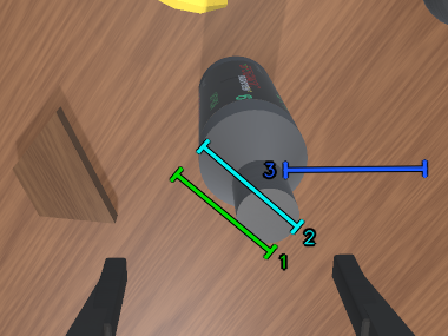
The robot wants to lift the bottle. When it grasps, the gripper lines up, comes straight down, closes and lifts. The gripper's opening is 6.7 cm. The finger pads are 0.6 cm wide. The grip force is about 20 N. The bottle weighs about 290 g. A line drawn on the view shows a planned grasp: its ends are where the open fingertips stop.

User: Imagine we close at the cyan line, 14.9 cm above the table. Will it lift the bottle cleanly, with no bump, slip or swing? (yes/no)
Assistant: yes
